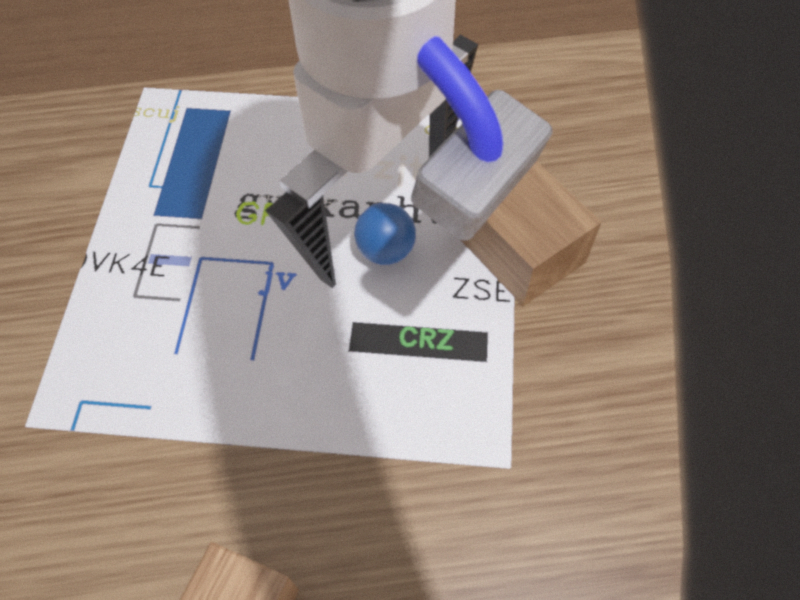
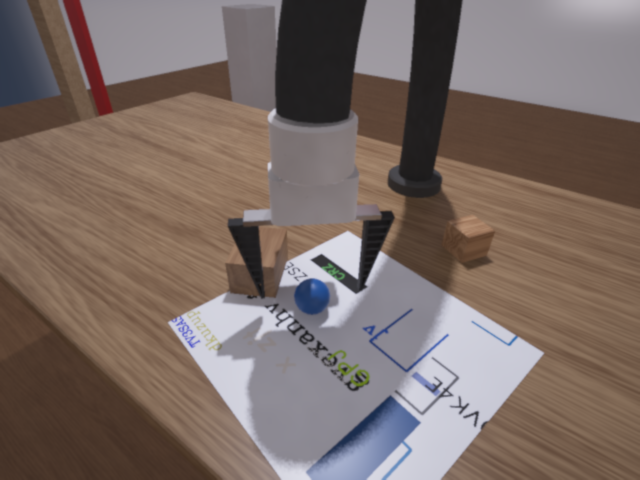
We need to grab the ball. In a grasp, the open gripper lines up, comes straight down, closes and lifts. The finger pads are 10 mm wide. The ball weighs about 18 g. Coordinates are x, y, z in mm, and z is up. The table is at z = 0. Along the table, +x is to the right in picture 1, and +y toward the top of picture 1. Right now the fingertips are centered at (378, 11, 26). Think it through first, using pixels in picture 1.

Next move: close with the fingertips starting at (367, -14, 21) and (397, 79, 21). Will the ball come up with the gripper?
Open fingertips: (365, 265) and (414, 145)
Their height above the table: 21 mm
Way in: clear.
The fingers overlap it by 17 mm from their tips.
Width at the pads: 37 mm
Once gripped, the pads press on it about 10° from head-on.
Weight: about 18 g
Center of mass: (385, 233), 4 mm horizontally from the middle of where it's gripped
The pads can hold that.
Answer: Yes
